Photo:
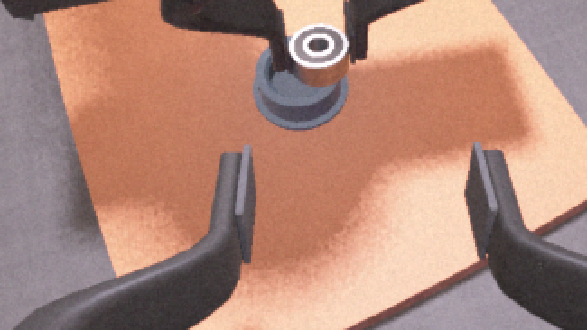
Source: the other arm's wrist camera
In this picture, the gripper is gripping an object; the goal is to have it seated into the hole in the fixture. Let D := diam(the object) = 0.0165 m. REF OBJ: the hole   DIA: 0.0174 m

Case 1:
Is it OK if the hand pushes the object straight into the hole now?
No. Swing the object's top 9° towards the camera, pivoting on its lower end. Shift the object 6.5 mm left and 1.5 mm away from the camera. Then slide it straight in.
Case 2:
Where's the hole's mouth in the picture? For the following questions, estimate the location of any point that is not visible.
x=297, y=69
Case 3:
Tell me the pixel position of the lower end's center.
x=320, y=64
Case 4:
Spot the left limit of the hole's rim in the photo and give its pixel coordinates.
x=268, y=72
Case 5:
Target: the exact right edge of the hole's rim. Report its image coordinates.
x=327, y=65
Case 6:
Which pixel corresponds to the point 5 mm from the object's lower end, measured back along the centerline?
x=319, y=52
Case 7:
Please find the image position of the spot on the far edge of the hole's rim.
x=295, y=45
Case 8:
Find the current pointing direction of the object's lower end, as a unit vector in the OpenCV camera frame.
[0.01, 0.67, 0.75]
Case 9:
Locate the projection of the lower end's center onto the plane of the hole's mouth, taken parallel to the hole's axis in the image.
x=320, y=71
